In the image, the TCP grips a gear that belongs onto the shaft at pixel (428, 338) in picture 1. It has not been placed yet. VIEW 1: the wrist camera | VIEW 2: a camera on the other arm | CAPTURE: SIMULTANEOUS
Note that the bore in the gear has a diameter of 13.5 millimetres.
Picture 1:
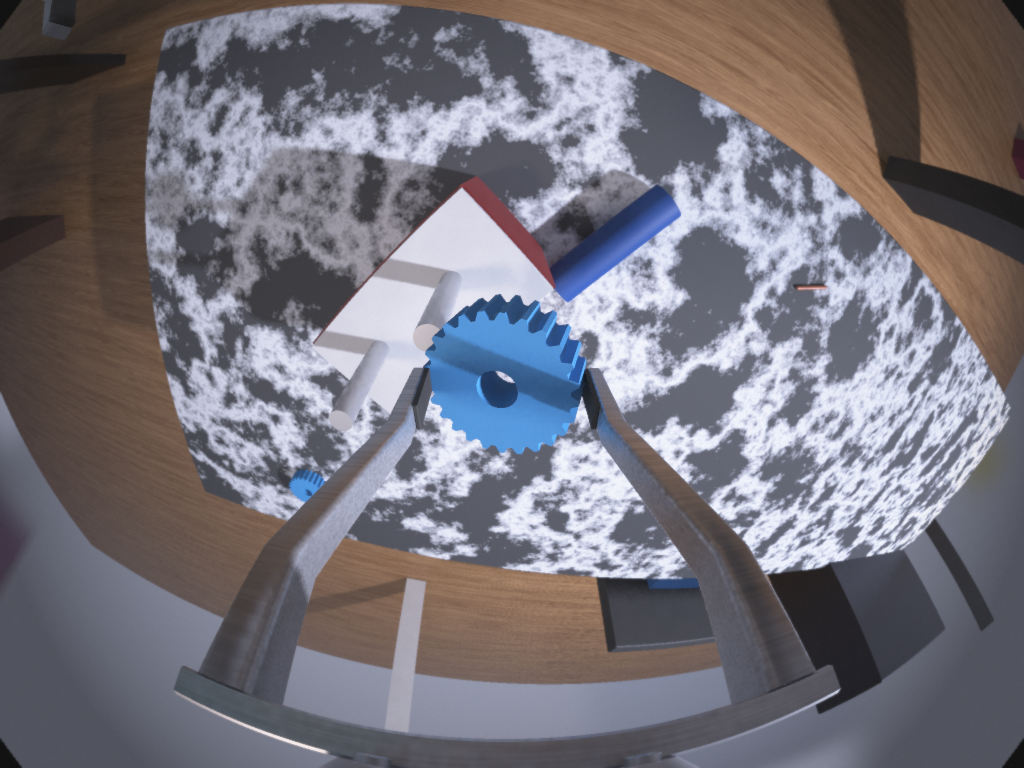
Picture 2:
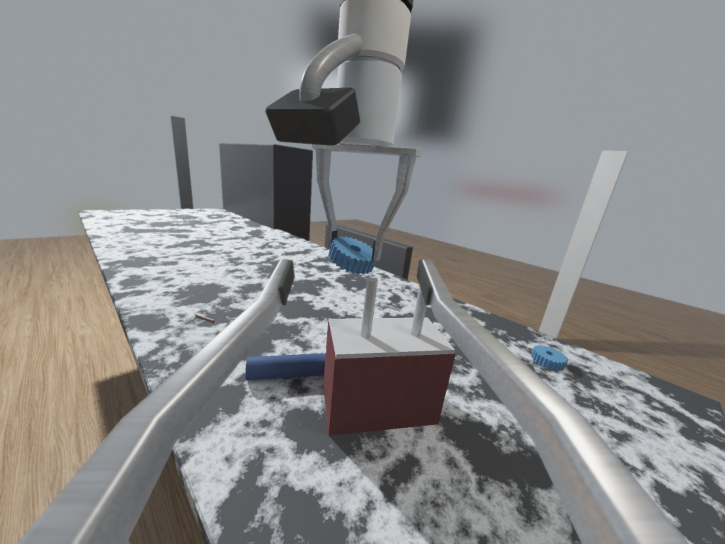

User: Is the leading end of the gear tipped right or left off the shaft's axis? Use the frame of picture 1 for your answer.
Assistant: right
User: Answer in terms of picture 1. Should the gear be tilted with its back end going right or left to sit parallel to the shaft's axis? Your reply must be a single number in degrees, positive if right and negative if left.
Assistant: 17
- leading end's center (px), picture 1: (511, 365)
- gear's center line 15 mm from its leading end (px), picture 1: (498, 388)
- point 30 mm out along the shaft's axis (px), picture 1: (410, 382)
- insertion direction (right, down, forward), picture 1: [-0.01, -0.55, 0.84]
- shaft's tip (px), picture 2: (372, 279)
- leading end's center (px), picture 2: (350, 261)
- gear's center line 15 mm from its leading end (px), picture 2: (355, 249)
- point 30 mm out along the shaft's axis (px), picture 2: (375, 251)
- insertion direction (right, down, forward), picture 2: [-0.10, 0.94, 0.33]
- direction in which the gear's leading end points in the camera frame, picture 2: [-0.34, 0.82, 0.46]
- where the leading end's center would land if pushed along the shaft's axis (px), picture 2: (349, 271)
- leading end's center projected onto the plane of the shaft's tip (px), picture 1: (511, 349)
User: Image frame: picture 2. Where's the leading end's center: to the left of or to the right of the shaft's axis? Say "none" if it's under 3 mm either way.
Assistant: left
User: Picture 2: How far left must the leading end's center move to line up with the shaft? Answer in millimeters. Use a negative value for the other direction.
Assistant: -25.0
